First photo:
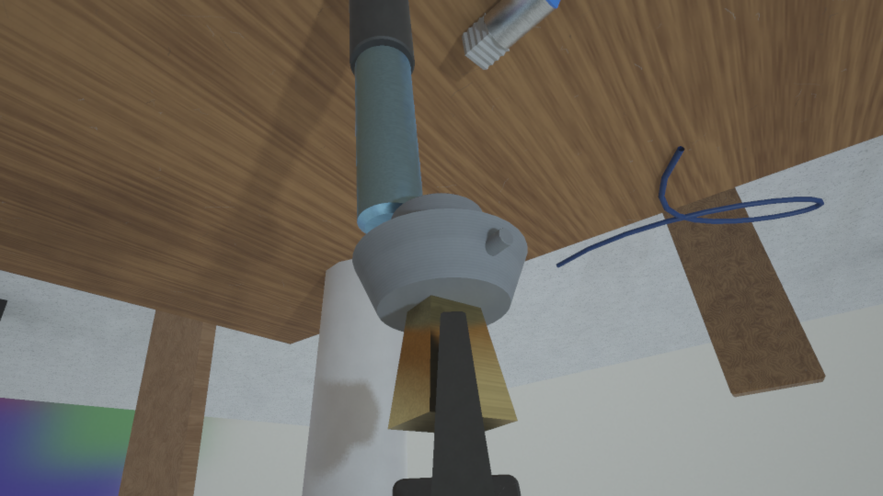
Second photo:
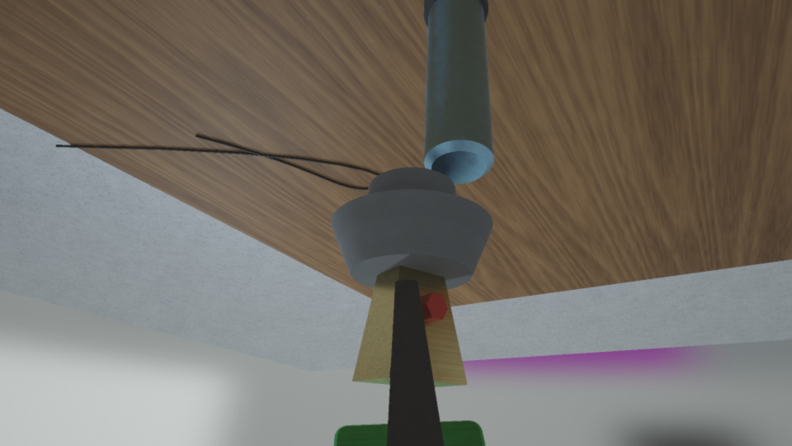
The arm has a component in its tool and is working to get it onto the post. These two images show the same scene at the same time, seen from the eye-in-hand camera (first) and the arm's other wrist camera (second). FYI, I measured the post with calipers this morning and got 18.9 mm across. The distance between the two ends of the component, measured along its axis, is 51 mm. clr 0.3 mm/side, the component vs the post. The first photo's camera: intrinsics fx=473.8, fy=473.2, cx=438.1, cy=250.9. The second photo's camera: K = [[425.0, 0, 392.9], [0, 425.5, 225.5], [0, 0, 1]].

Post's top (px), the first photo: (391, 227)
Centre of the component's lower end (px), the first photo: (437, 222)
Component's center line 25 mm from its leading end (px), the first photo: (444, 308)
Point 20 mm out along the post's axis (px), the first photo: (395, 293)
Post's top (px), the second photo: (458, 168)
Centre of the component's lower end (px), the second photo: (411, 190)
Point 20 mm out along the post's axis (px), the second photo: (459, 233)
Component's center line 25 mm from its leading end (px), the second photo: (410, 274)
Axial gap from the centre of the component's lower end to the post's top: 3.4 mm
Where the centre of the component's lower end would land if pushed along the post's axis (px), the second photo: (412, 180)
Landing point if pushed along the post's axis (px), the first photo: (436, 211)

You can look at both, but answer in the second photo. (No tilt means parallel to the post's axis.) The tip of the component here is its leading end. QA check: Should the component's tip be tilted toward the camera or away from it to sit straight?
The tip should be tilted 4° away from the camera.

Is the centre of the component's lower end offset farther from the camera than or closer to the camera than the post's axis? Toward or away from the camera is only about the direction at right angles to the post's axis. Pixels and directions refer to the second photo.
Farther

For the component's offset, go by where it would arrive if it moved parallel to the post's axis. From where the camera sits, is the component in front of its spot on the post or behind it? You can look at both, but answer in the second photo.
behind

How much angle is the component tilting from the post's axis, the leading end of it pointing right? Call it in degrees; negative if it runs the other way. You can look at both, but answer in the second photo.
-1
